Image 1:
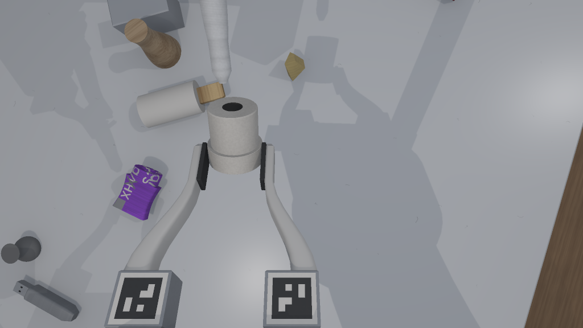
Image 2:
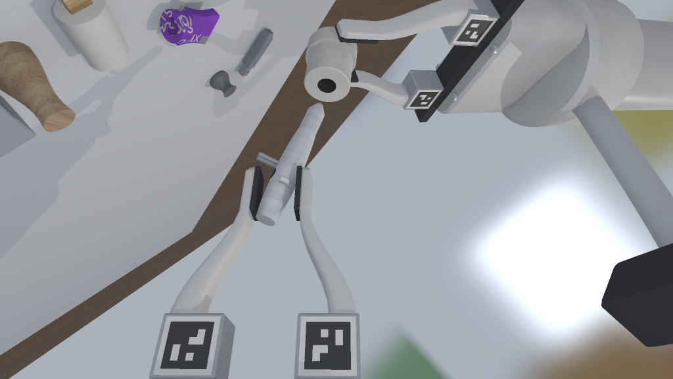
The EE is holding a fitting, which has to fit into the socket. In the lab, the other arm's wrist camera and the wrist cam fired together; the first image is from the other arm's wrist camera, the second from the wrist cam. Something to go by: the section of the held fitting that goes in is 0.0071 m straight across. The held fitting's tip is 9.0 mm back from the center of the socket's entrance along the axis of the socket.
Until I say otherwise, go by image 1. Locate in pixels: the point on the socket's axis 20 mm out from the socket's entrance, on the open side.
[228, 54]

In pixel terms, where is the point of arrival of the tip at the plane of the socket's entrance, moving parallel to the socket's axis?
[225, 105]

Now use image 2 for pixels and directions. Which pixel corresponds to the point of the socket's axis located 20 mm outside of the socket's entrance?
[321, 121]

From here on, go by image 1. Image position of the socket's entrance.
[232, 106]

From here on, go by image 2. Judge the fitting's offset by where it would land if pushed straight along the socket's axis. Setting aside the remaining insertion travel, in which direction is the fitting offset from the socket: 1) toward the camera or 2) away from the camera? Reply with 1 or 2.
2

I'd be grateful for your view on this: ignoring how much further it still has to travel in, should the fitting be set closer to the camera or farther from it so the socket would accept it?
closer

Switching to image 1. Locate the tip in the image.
[223, 82]

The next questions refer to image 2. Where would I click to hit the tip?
[319, 105]

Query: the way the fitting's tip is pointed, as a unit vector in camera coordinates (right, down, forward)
[0.31, -0.81, 0.51]

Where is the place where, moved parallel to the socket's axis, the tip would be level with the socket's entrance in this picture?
[322, 89]

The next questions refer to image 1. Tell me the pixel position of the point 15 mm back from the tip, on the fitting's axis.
[217, 40]

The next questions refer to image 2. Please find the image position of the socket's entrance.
[326, 85]

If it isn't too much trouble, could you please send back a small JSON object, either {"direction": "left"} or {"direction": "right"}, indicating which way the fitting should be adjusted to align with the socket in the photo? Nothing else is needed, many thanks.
{"direction": "right"}

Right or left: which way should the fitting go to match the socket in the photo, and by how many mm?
Right, 1.7 mm

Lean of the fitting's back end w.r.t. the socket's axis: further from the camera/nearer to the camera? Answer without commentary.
further

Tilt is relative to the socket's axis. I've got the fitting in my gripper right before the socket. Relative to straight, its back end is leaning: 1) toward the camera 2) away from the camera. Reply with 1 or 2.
2

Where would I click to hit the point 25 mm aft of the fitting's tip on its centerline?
[297, 151]
